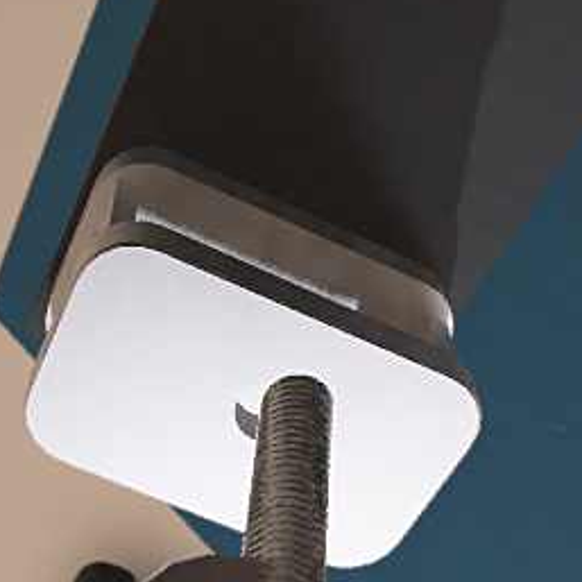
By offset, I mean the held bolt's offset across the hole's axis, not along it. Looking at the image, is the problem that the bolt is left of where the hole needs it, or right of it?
It's right of it.

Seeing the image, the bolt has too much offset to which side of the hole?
The right

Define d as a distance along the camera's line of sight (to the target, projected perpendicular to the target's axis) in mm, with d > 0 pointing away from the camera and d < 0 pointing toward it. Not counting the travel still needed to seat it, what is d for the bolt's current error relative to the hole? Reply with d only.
-6.9

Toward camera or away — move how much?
6.9 mm away from the camera.

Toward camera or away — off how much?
6.9 mm toward the camera.

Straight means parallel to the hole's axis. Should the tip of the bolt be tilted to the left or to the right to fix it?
The tip should be tilted to the left.

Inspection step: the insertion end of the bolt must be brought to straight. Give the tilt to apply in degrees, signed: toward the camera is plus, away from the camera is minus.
-2°

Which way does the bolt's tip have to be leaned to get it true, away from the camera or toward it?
Away
